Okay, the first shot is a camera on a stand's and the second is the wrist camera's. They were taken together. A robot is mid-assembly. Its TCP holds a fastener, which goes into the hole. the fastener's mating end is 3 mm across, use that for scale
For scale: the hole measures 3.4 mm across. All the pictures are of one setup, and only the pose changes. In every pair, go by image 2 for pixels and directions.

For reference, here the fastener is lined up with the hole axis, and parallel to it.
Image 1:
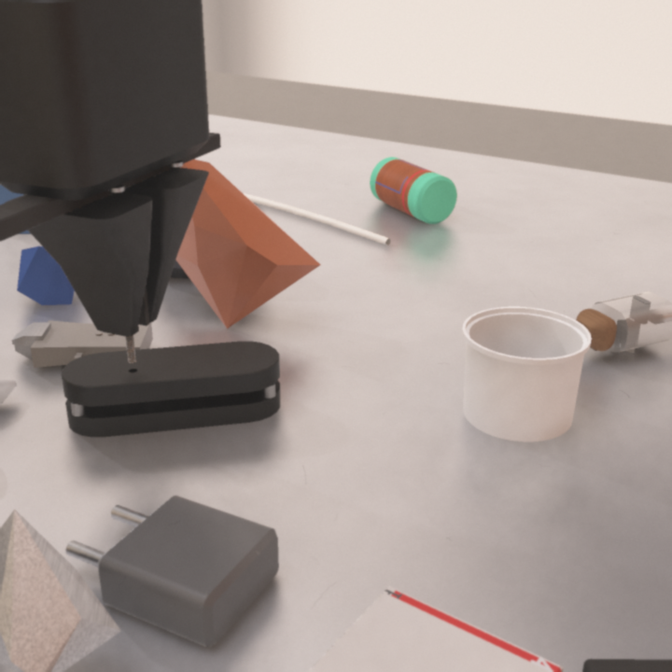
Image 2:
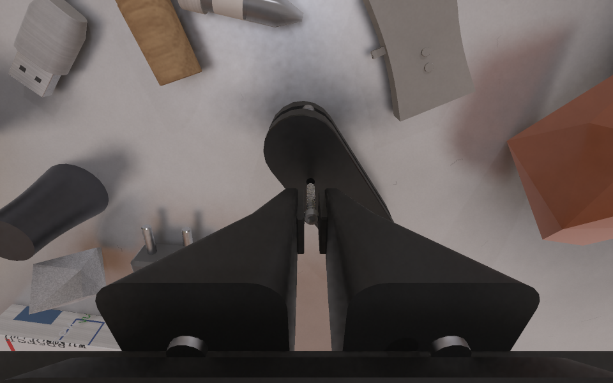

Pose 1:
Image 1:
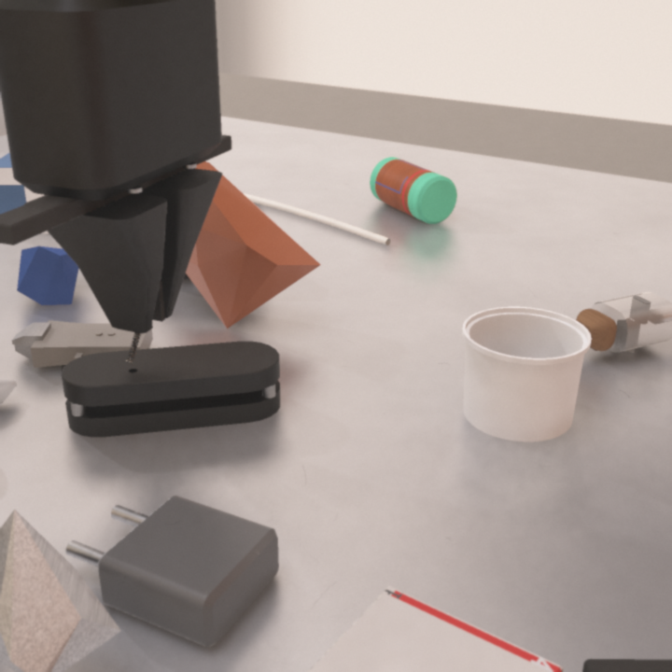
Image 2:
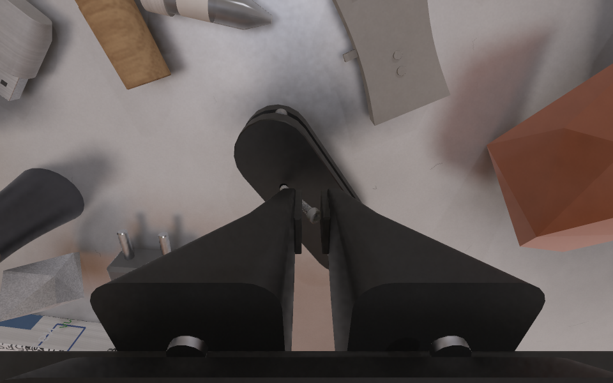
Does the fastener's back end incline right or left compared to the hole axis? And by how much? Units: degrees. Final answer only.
Right, 34 deg
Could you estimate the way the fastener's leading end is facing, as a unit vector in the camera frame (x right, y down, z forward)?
[-0.56, -0.45, 0.70]

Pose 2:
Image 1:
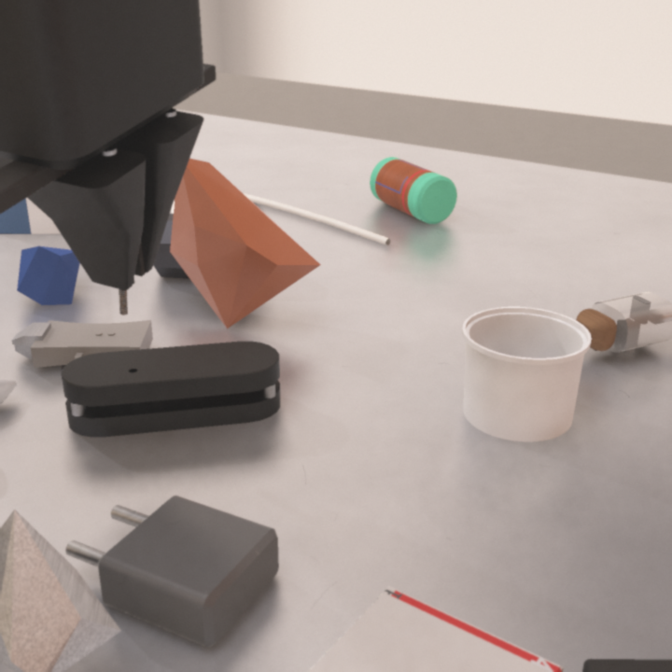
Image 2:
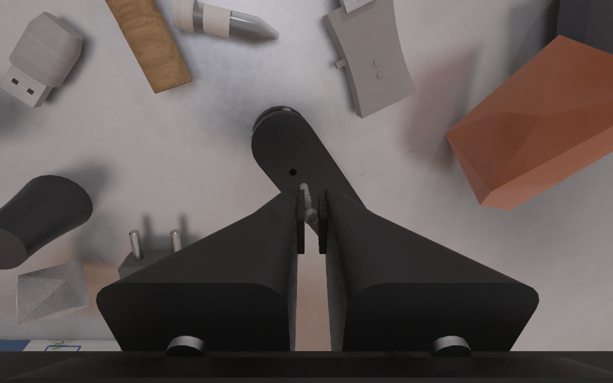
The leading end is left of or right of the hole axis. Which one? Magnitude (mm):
Right, 2 mm
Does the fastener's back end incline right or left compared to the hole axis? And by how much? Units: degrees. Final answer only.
Left, 3 deg
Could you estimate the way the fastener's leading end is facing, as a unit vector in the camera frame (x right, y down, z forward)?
[-0.13, -0.50, 0.85]
